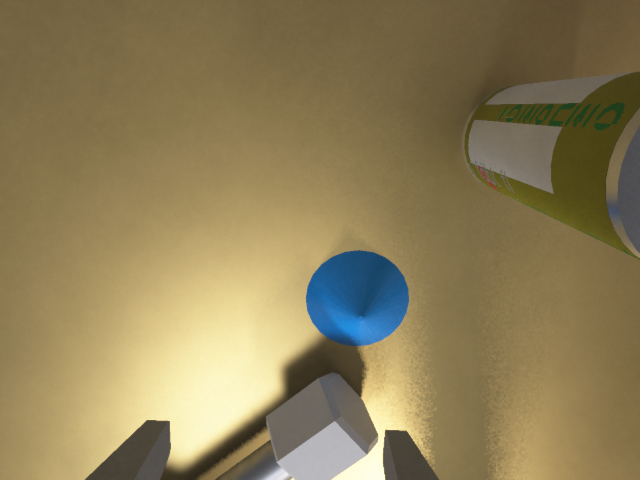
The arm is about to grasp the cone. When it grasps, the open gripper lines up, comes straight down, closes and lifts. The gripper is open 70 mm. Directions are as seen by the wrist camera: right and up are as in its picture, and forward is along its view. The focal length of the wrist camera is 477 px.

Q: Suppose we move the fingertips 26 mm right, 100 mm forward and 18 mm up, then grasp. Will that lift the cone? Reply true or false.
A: false

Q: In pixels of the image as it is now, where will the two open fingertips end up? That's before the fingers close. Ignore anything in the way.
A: [276, 324] and [406, 329]

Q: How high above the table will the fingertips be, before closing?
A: 14 mm

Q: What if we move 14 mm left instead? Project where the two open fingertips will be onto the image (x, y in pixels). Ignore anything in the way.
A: [128, 434] and [342, 443]
